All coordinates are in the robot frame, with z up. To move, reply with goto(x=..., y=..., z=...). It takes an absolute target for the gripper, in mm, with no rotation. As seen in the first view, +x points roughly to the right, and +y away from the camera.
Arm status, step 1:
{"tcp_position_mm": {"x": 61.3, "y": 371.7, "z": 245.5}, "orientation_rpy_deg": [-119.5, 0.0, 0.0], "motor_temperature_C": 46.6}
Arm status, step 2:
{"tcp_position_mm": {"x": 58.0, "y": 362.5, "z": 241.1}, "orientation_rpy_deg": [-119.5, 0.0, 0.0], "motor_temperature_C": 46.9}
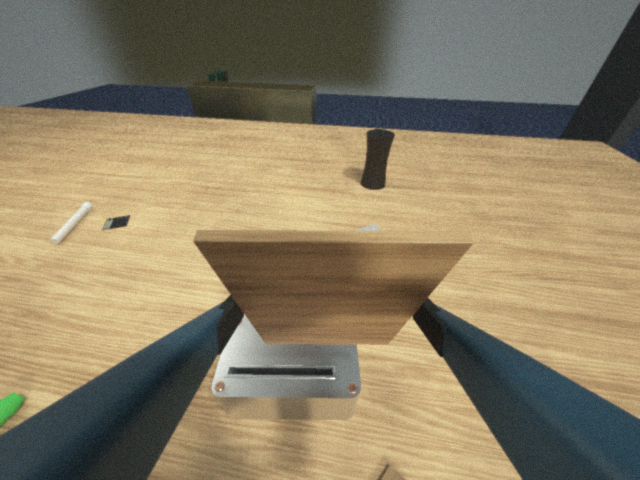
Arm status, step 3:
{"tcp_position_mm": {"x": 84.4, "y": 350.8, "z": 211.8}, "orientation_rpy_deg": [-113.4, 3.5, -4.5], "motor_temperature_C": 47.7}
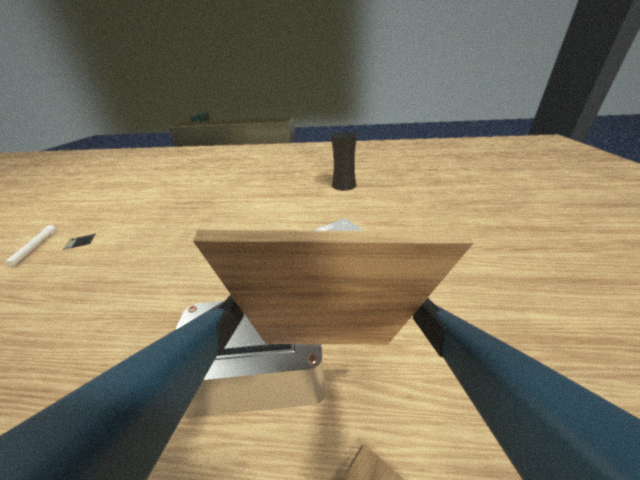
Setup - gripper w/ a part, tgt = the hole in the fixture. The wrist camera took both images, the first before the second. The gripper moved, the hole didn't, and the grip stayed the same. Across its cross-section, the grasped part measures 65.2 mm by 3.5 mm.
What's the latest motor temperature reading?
47.7 C
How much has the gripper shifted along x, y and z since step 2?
{"x": 26.4, "y": -11.7, "z": -29.3}
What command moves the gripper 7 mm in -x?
goto(x=77.4, y=350.8, z=211.8)
